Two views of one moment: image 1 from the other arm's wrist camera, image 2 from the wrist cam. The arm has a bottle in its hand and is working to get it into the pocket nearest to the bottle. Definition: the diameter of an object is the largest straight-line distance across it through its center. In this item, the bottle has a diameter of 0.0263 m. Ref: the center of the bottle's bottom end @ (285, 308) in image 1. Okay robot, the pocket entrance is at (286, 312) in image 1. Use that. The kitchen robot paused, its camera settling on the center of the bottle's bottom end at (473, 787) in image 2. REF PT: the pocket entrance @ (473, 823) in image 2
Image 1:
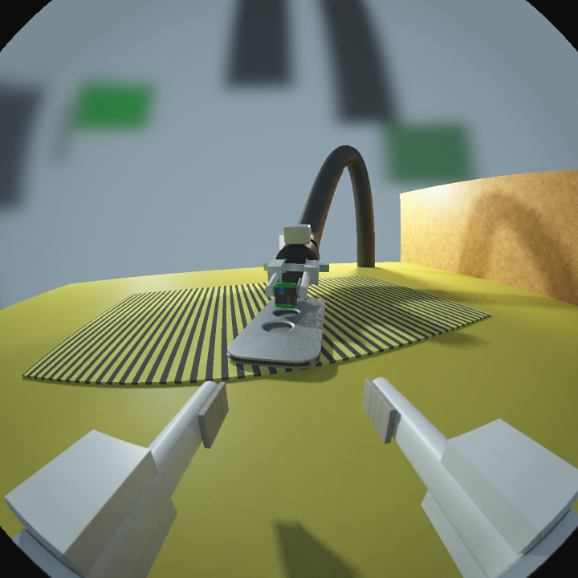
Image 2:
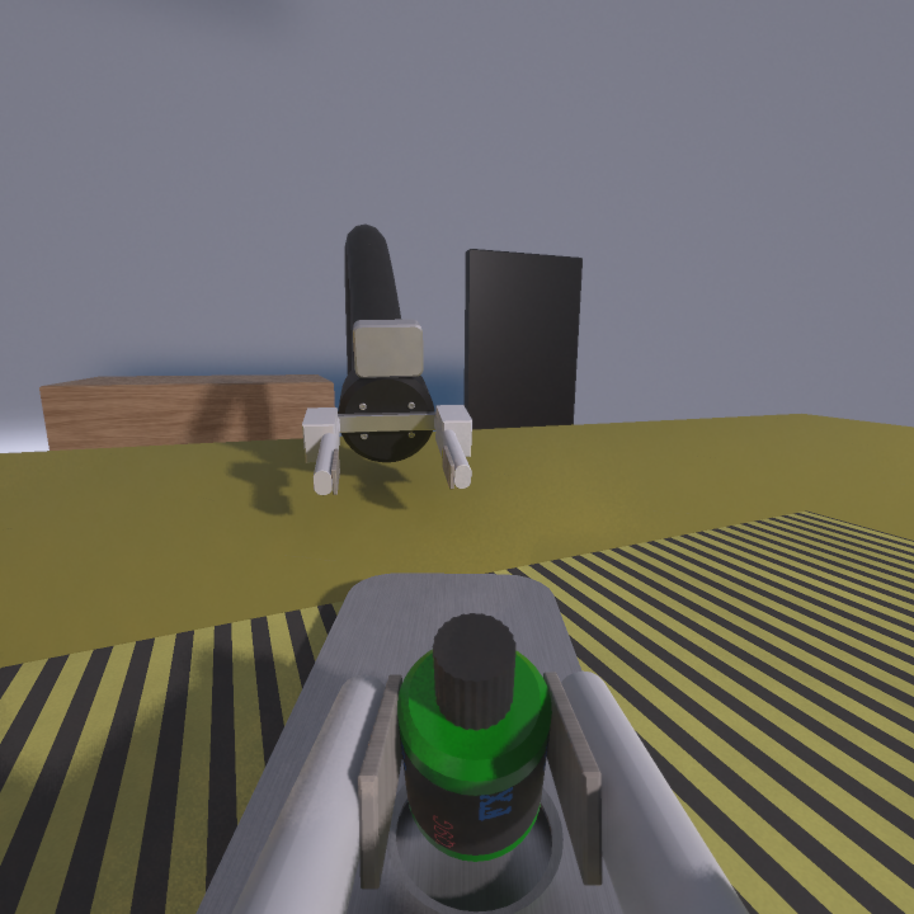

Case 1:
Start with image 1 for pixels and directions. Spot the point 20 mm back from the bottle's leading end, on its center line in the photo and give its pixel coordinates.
(286, 291)
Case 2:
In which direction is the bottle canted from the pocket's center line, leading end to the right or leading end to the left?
left
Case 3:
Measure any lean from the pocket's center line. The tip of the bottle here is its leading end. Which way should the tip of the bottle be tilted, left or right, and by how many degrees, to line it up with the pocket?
Right, 5 degrees
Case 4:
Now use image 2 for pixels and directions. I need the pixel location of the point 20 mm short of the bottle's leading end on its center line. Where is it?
(474, 727)
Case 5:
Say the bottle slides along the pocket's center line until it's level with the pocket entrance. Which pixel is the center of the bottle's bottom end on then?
(473, 812)
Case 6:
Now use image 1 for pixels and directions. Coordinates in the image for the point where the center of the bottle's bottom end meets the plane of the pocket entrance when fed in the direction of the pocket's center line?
(285, 312)
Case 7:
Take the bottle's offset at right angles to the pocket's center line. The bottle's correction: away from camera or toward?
Away from the camera.
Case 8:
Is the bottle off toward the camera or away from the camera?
toward the camera
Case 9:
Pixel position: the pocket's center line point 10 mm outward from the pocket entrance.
(285, 304)
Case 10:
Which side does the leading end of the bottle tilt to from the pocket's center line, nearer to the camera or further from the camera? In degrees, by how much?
nearer, 18°
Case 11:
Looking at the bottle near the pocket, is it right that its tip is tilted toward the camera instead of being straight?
Yes
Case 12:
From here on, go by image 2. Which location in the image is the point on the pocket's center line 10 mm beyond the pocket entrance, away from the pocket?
(474, 780)
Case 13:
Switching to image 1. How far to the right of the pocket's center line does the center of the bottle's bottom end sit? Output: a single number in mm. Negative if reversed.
-0.4
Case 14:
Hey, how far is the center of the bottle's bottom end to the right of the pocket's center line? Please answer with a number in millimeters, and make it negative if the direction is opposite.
-0.4
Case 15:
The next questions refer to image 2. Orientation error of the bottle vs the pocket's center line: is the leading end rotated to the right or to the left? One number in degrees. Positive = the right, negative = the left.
0
